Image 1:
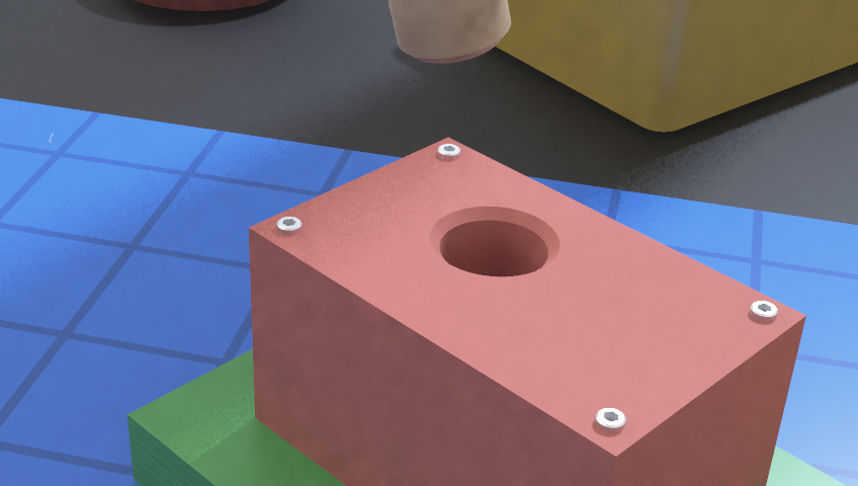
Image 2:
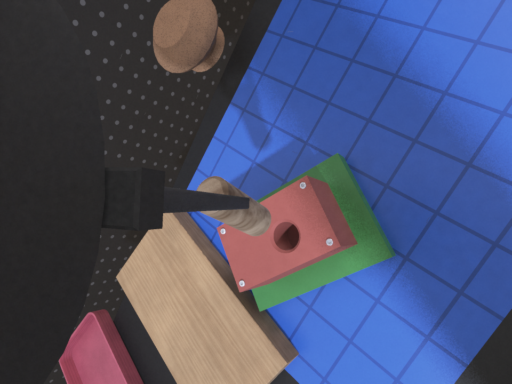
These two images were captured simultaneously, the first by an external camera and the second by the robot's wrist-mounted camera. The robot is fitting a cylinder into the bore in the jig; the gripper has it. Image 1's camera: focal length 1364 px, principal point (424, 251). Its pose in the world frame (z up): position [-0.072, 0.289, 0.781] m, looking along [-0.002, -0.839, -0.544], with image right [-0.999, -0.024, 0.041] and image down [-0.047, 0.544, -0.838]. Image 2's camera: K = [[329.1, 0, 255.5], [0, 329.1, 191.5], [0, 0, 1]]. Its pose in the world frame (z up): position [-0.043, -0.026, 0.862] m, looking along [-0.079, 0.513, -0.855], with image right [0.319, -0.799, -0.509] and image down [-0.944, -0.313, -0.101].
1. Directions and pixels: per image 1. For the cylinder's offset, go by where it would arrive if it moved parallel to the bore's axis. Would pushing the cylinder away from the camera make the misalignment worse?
No
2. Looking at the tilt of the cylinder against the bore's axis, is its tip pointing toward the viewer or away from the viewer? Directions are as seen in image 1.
away
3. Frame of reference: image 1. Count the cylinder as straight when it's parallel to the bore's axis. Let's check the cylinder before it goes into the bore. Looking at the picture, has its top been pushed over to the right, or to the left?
Left
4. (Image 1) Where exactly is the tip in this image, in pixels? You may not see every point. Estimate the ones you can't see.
(456, 41)
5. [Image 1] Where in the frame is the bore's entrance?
(494, 240)
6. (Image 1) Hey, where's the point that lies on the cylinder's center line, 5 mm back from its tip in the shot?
(450, 15)
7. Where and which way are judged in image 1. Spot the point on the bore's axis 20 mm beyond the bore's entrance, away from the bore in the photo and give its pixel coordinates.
(502, 147)
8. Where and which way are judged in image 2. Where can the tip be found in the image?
(257, 221)
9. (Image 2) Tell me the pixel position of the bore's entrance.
(284, 236)
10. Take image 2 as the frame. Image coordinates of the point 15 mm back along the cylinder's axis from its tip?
(246, 215)
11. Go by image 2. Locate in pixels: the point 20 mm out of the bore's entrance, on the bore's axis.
(272, 236)
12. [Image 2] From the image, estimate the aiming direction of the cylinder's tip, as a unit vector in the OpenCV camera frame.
[0.44, 0.32, 0.84]
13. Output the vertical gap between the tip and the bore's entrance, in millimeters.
41.5
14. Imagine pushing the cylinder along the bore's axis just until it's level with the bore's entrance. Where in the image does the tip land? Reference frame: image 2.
(286, 222)
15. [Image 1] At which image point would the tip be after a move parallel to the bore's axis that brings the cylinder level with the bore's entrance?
(444, 244)
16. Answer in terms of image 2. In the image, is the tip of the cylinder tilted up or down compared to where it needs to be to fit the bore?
down
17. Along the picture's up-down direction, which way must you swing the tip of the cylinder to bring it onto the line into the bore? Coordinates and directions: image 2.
Upward
